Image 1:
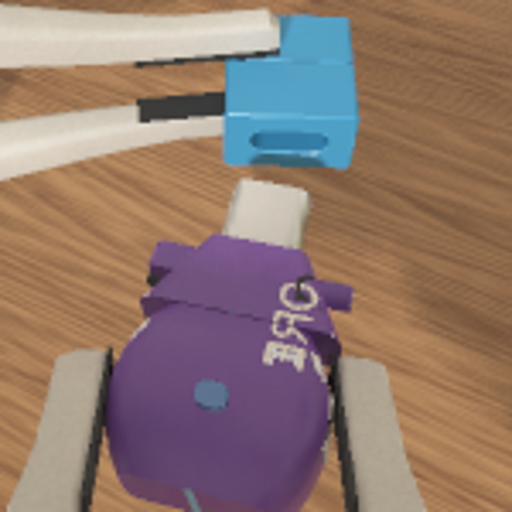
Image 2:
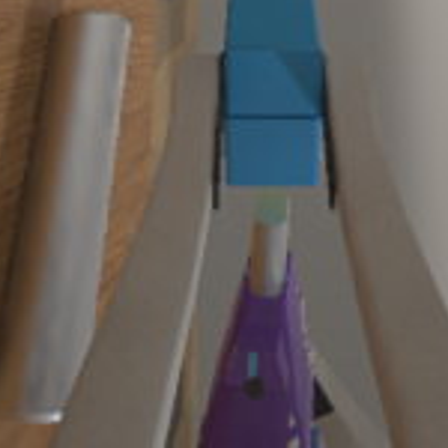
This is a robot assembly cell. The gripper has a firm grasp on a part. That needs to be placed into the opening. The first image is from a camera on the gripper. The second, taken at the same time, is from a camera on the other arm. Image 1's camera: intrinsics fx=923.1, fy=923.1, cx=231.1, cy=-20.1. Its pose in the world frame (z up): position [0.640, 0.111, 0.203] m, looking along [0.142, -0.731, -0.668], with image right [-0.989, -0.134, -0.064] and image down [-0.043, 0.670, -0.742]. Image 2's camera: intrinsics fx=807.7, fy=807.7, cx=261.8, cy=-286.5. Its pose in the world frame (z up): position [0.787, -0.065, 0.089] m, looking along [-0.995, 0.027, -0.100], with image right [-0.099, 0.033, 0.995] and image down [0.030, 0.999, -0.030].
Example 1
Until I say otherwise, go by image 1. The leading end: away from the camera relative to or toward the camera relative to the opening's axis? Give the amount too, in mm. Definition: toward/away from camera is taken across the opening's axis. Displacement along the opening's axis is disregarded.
toward, 0.3 mm
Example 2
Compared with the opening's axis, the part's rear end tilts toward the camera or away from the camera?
away
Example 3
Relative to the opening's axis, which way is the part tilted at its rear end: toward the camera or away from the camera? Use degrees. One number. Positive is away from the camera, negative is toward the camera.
2.9
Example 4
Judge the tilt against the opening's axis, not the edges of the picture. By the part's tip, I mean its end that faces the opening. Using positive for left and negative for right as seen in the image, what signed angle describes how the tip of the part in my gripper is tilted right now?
-13.3°
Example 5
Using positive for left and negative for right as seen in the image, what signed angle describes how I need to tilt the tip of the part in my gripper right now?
13.3°
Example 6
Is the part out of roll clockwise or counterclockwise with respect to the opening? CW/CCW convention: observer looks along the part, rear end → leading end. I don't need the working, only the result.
counterclockwise
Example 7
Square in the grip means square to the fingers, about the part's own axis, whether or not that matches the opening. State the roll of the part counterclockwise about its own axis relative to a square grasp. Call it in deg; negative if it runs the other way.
6.7
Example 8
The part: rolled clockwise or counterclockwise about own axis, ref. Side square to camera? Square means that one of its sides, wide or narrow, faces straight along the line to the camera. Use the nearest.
counterclockwise
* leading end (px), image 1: (273, 191)
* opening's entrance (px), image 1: (289, 143)
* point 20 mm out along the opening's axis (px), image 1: (293, 248)
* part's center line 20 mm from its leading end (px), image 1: (245, 306)
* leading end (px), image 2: (272, 204)
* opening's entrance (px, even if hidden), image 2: (271, 140)
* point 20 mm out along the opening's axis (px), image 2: (271, 244)
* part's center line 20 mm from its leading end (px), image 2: (264, 329)
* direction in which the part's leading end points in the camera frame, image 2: [0.07, -0.99, 0.08]
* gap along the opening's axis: 9.9 mm
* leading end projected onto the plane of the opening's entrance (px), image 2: (272, 151)
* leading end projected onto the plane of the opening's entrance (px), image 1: (272, 142)
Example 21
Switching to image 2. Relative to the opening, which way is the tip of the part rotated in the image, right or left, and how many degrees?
Right, 3.7 degrees
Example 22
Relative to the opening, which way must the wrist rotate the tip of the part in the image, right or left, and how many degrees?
Left, 3.7 degrees
